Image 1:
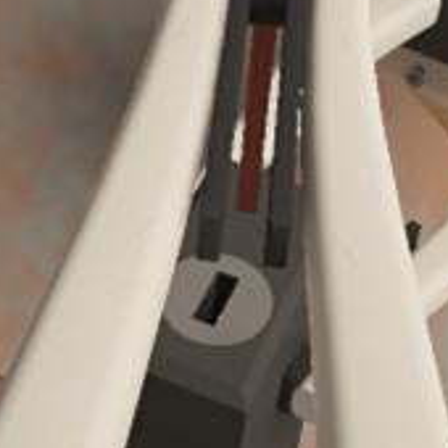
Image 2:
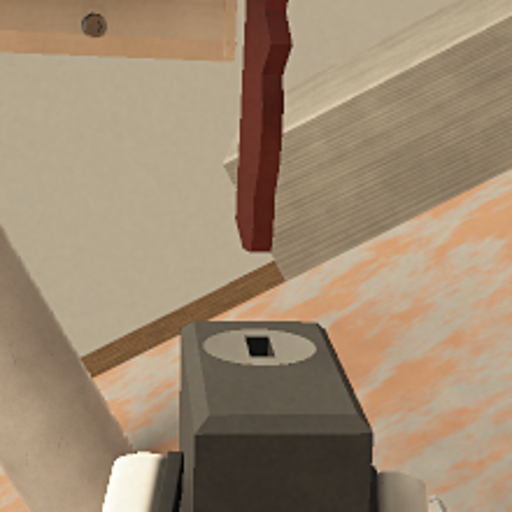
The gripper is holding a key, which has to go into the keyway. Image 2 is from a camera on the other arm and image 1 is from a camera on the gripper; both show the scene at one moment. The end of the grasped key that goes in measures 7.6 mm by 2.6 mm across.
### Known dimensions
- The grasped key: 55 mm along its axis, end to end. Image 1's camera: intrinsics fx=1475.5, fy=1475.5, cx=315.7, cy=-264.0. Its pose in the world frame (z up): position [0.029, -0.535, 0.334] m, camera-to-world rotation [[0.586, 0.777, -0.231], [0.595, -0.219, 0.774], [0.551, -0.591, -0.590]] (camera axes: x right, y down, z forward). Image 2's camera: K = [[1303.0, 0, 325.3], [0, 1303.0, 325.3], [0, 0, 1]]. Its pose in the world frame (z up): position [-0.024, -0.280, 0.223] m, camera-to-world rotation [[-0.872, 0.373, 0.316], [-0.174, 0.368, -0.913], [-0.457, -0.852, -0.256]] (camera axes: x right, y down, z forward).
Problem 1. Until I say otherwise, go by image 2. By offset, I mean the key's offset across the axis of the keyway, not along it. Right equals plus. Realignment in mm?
0.7 mm
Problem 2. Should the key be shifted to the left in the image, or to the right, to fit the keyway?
It should be shifted to the right.
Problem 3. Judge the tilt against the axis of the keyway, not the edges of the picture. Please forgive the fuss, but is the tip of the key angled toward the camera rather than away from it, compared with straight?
Yes
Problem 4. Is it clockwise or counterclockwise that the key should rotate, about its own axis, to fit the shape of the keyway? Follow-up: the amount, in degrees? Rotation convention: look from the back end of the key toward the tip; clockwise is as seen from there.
18 degrees clockwise
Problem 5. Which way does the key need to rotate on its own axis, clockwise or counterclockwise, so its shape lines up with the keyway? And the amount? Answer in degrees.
18 degrees clockwise
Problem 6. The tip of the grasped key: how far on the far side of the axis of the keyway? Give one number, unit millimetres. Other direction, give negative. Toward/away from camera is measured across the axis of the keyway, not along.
-3.4
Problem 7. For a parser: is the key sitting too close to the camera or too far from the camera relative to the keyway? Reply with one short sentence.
It is too close to the camera.
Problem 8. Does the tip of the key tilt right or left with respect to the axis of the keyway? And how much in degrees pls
1 degree left
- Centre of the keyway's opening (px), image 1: (216, 298)
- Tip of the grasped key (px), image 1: (247, 205)
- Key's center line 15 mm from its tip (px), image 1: (256, 111)
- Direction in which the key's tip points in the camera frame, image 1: [-0.10, 0.86, 0.50]
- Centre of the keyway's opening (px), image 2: (259, 346)
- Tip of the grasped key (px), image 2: (257, 250)
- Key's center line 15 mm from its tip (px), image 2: (264, 119)
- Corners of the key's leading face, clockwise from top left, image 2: (242, 249), (263, 248), (271, 252), (250, 253)
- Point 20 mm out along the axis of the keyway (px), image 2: (266, 182)
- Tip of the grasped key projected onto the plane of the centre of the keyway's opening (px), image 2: (253, 355)
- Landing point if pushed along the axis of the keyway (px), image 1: (235, 281)
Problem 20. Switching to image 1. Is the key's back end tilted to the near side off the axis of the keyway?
Yes
